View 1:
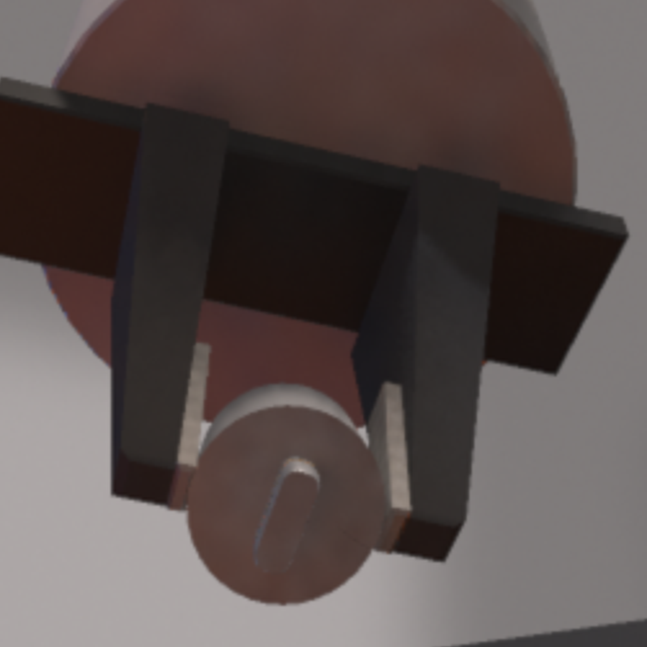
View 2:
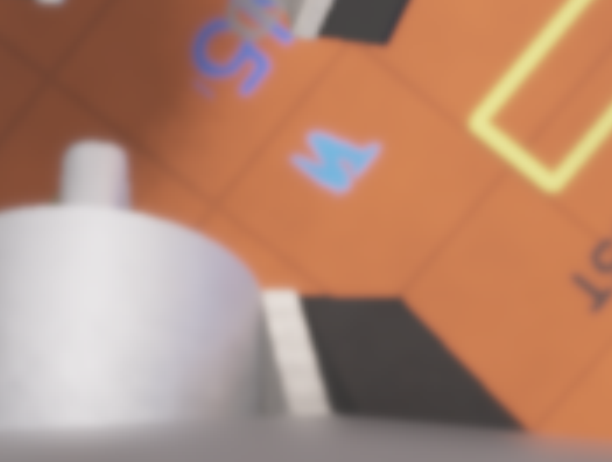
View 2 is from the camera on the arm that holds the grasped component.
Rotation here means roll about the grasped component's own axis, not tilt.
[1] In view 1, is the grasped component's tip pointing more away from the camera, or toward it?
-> toward
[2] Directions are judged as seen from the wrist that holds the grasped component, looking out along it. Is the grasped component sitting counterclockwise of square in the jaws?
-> yes
